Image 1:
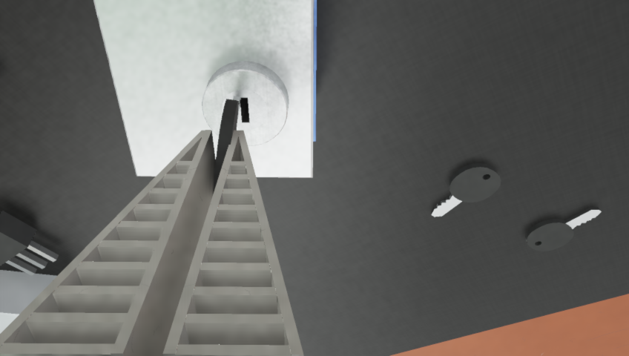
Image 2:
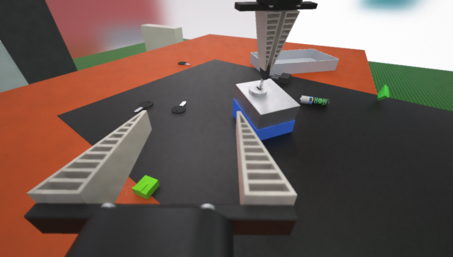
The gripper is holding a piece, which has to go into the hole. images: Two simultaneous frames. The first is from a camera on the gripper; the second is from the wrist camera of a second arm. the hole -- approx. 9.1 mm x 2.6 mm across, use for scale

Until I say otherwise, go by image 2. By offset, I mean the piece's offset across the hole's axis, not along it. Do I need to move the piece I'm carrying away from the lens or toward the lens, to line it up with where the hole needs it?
I need to move it away from the lens.
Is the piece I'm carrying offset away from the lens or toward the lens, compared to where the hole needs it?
It's offset toward the lens.
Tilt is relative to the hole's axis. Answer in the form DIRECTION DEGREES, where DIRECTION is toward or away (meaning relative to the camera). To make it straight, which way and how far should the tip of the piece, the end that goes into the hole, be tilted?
toward 3
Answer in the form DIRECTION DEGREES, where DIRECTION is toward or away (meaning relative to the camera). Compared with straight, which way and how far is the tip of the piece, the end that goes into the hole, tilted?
away 3
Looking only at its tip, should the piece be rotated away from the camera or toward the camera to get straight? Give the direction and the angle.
Toward the camera, 3°
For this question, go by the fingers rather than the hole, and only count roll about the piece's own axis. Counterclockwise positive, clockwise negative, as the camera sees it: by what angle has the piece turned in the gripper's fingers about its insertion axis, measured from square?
-10°
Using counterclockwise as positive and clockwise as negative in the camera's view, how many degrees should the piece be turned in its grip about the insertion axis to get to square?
+10°
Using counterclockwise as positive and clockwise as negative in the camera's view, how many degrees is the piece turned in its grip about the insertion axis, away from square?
-10°
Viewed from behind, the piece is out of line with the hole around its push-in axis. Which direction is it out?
Clockwise
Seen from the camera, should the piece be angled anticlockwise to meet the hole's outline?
Yes
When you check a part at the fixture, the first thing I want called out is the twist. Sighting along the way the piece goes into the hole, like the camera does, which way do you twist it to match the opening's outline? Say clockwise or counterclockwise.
counterclockwise
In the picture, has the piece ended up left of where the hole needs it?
No
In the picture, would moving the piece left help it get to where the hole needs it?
Yes
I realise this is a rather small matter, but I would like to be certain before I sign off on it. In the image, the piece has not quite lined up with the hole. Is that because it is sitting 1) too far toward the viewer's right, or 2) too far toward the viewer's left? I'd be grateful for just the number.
1
